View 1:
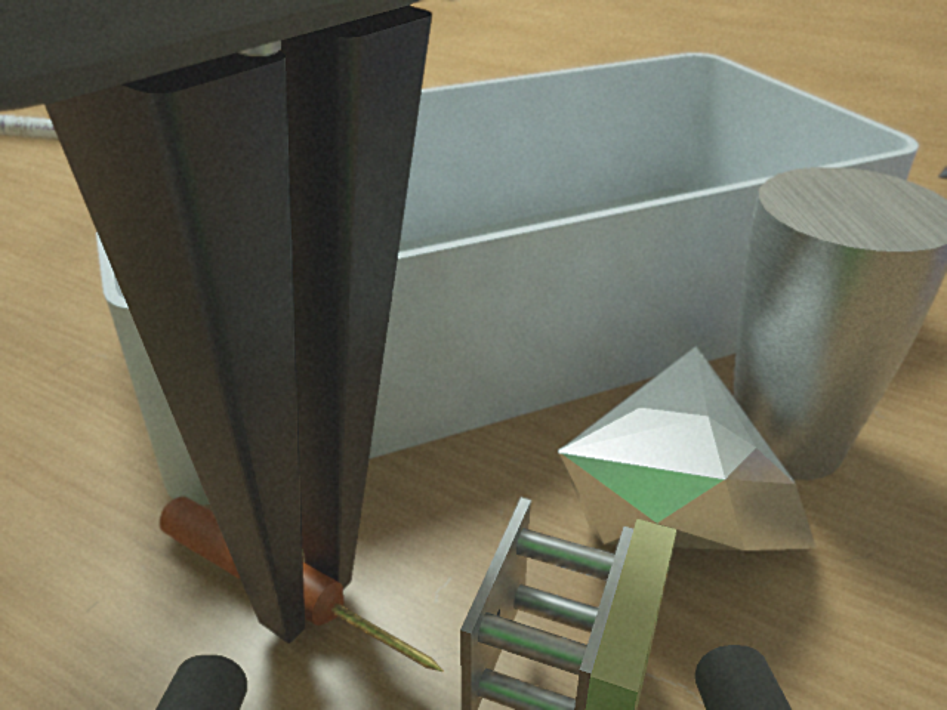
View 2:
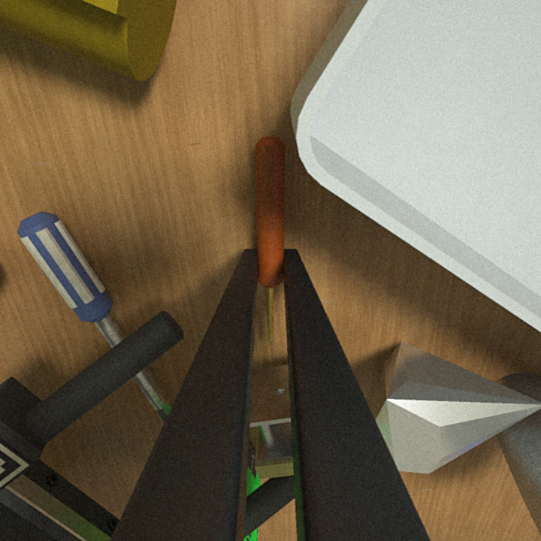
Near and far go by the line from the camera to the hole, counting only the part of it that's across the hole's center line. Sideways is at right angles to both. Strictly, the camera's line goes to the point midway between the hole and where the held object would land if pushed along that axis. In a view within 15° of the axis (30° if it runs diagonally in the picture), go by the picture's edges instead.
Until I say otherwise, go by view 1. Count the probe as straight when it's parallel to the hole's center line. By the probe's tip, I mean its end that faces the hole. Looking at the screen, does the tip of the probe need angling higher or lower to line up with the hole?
Higher
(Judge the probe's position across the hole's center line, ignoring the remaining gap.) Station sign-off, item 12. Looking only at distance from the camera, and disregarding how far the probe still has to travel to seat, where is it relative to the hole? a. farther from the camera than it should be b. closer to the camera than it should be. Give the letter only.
a
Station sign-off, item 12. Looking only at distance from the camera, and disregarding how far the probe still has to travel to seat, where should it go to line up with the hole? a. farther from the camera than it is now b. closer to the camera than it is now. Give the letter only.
b
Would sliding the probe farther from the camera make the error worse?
Yes
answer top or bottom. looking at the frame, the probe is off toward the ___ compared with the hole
bottom
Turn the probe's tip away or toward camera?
away
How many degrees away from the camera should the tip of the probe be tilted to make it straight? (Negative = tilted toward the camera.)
9°
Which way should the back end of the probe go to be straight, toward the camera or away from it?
Toward the camera, by 9°.
